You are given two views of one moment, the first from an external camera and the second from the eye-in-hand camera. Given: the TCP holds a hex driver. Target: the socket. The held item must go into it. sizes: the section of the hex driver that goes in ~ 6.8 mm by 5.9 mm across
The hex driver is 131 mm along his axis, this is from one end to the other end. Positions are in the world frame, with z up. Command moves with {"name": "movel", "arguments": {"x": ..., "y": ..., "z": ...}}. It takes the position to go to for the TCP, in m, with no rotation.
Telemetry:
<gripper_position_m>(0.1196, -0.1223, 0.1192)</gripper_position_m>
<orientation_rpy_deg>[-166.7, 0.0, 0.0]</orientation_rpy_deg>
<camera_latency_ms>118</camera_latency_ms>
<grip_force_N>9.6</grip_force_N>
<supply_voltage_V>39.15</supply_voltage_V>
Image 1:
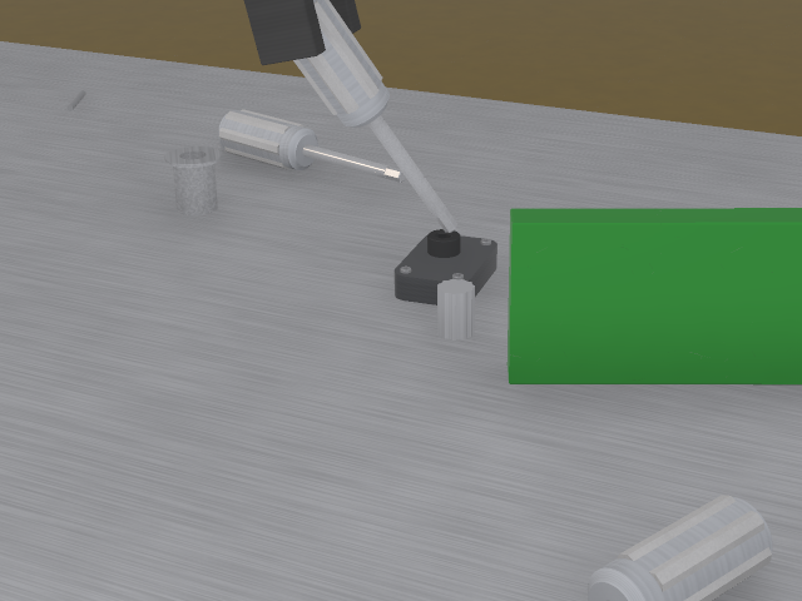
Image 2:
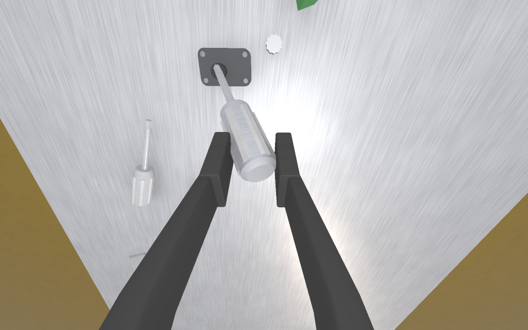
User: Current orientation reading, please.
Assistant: [-166.7, 0.0, 0.0]
